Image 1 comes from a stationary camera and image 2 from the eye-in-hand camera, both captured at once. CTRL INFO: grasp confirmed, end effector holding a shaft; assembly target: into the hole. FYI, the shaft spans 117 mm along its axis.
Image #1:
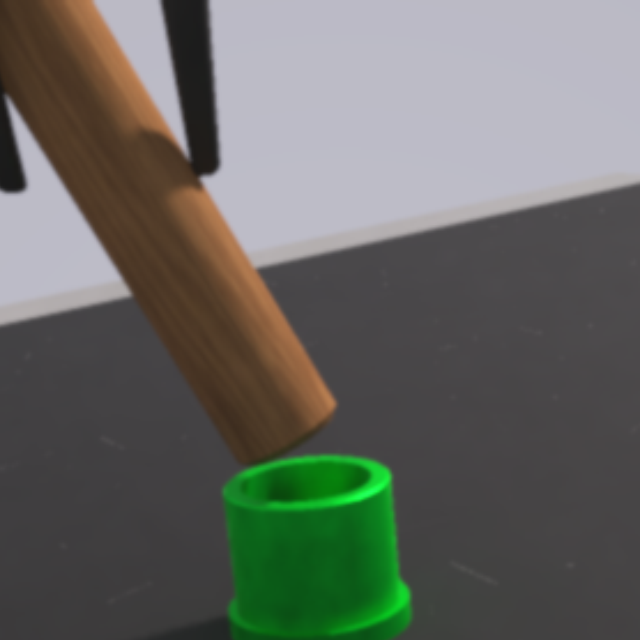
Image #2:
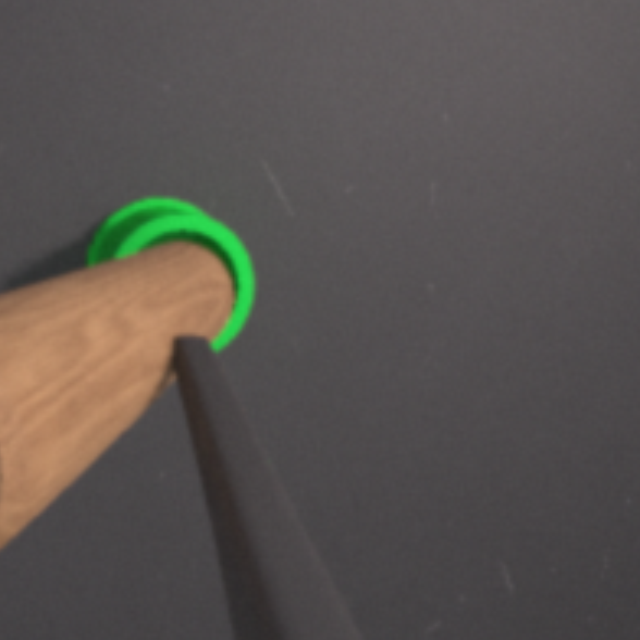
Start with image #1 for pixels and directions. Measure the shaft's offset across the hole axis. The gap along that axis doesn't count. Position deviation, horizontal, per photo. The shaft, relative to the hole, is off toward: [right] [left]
Left
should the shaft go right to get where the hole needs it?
yes
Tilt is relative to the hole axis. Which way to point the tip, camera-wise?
Away from the camera.
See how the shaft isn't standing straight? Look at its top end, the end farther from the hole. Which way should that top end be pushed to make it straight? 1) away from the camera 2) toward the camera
2
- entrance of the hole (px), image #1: x=306, y=480
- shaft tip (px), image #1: x=291, y=439
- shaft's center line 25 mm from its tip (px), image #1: x=231, y=342
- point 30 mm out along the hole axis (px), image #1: x=292, y=348
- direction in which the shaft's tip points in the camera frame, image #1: [0.51, 0.82, 0.27]
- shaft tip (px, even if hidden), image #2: x=181, y=295
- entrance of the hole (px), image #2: x=182, y=289
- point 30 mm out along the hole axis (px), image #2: x=213, y=312
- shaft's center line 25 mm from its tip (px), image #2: x=153, y=312
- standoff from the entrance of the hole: 10 mm
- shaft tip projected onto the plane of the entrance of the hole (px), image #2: x=172, y=288
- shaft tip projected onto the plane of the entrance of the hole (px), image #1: x=295, y=481
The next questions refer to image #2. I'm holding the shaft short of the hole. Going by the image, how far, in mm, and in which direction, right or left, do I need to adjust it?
2 mm, right
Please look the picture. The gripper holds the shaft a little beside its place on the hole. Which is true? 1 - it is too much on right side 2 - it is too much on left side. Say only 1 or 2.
2
